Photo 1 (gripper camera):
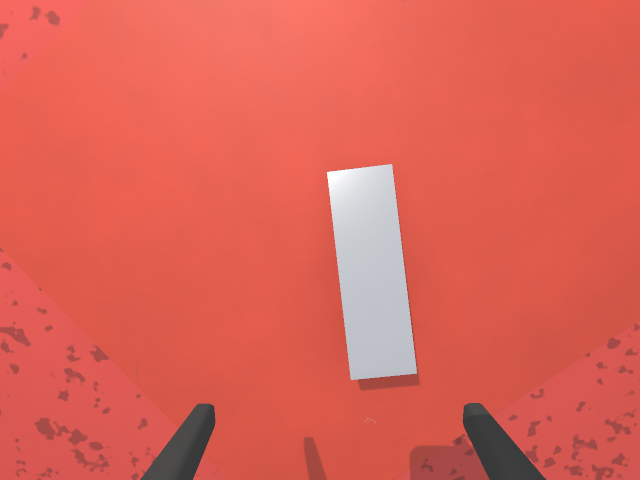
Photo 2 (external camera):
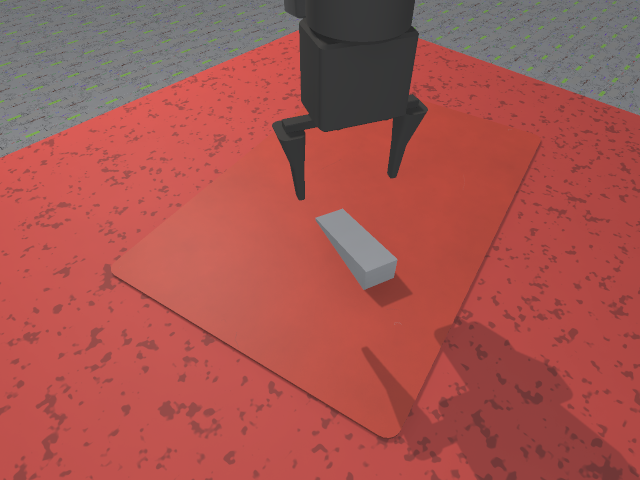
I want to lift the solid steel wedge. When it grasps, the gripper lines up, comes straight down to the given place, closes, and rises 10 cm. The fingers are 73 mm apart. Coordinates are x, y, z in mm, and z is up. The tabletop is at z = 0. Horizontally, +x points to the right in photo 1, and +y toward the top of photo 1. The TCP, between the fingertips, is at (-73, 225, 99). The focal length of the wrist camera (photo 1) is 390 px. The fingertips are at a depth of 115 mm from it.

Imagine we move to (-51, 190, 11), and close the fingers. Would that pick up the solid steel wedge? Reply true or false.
false

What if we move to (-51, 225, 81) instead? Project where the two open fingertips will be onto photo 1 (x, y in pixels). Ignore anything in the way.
(292, 381) and (509, 381)

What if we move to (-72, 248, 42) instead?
(251, 281) and (423, 279)
